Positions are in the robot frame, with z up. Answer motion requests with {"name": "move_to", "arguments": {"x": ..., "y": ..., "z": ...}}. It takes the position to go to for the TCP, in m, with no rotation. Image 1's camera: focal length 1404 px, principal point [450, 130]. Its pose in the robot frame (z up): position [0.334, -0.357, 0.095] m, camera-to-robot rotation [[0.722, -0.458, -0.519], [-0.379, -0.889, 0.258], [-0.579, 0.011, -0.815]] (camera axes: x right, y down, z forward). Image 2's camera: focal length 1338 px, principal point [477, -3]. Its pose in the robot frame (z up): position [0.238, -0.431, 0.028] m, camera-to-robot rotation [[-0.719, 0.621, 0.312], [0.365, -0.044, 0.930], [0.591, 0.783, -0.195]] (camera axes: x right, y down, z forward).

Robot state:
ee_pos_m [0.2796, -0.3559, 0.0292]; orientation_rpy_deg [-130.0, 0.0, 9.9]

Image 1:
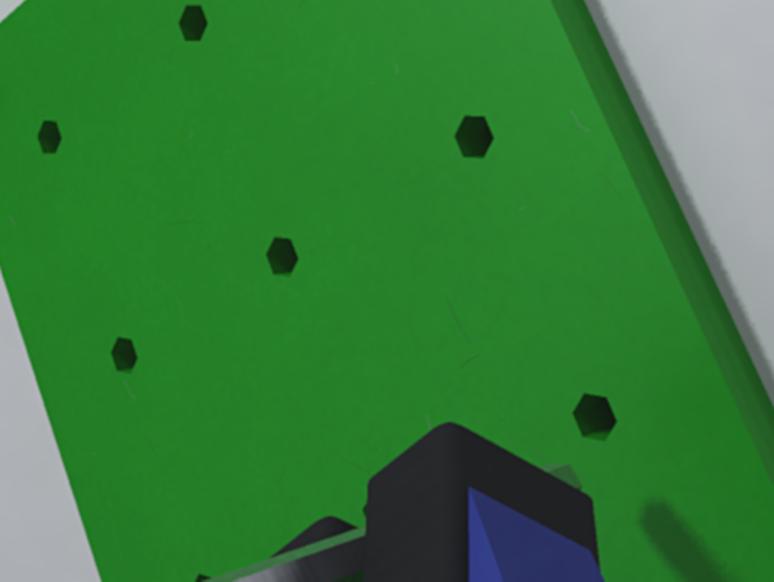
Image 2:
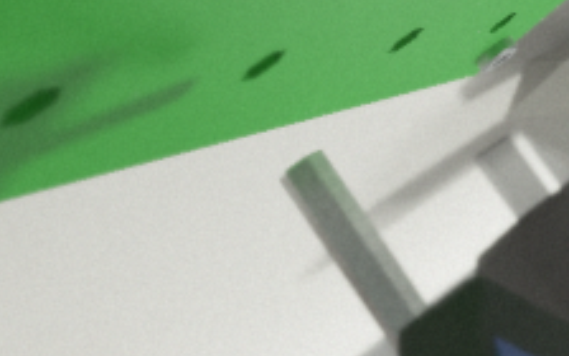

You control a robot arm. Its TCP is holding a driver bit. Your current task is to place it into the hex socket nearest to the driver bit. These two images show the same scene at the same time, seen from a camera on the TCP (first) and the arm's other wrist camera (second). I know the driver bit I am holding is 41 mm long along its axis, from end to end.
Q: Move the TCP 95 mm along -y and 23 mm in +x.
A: {"name": "move_to", "arguments": {"x": 0.3026, "y": -0.4509, "z": 0.0292}}
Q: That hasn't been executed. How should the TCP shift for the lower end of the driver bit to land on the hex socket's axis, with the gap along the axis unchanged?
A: {"name": "move_to", "arguments": {"x": 0.2795, "y": -0.3524, "z": 0.0292}}
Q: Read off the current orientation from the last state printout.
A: [-130.0, 0.0, 9.9]
